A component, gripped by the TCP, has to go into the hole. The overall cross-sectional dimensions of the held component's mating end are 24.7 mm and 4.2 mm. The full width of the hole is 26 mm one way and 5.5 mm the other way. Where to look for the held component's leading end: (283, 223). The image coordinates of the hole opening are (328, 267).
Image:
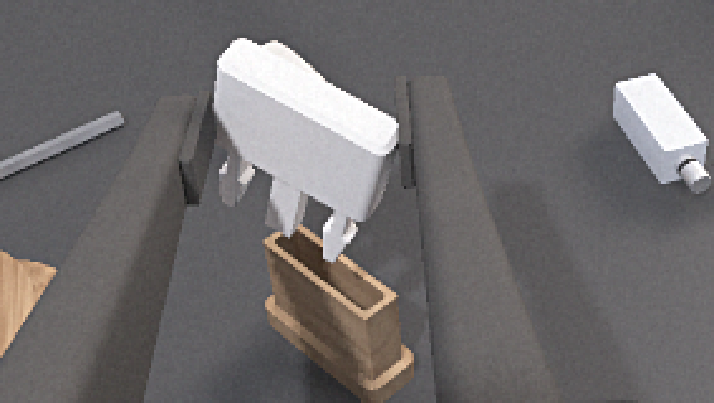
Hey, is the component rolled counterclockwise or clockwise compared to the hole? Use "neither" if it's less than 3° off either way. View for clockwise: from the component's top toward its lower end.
Counterclockwise
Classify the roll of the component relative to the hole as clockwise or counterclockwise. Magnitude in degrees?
19° counterclockwise
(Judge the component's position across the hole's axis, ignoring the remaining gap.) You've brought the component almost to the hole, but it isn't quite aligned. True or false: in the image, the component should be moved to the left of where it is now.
False
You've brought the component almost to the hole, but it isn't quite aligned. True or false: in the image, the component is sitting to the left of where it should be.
True
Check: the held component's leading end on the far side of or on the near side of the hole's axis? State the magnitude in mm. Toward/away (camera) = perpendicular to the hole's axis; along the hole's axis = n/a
4.5 mm to the near side
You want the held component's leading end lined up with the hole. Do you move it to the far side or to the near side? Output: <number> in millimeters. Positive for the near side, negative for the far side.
-4.5
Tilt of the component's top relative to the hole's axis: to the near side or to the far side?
Near side
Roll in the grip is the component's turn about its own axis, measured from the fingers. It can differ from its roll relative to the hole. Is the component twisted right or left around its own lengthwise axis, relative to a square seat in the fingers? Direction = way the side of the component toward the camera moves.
Left
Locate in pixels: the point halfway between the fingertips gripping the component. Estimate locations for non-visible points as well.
(305, 103)
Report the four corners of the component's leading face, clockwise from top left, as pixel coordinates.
(233, 184), (345, 246), (333, 264), (220, 201)
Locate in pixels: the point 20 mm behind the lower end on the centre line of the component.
(297, 157)
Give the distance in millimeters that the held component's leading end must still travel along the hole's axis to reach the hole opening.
17.3 mm
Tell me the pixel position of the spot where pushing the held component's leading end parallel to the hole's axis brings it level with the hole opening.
(295, 291)
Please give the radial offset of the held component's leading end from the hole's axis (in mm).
7.9
